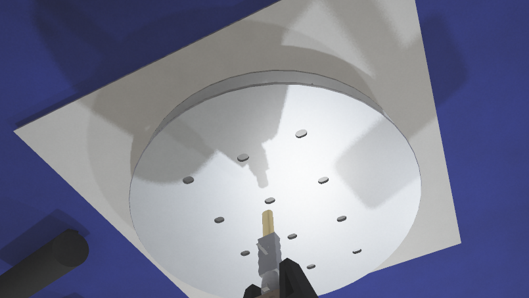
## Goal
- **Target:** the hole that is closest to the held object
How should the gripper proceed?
Turn the held object 5° clockwise, as seen from its back end. Move the held object 1.4 mm right and 2.8 mm farther from the camera. Then push it straight in.
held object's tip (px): (267, 213)
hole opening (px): (269, 200)
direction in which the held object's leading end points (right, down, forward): [-0.08, -0.52, 0.85]
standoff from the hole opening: 10.8 mm
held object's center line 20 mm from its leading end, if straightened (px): (268, 250)
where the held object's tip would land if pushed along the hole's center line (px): (266, 196)
